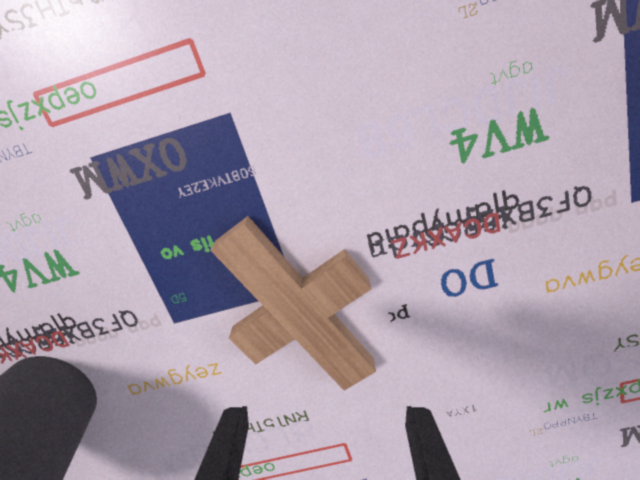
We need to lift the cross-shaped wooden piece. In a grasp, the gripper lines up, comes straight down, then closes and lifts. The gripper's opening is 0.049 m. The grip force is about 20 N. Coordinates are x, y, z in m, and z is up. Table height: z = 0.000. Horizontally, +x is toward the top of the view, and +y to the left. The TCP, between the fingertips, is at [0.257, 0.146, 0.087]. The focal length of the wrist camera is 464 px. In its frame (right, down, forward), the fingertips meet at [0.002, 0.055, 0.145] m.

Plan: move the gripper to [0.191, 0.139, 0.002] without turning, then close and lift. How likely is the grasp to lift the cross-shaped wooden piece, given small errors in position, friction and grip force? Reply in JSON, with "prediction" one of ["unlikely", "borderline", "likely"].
{"prediction": "unlikely"}

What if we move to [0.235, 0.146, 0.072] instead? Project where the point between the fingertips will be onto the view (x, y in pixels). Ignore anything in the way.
[326, 433]

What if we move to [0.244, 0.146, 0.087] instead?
[326, 446]
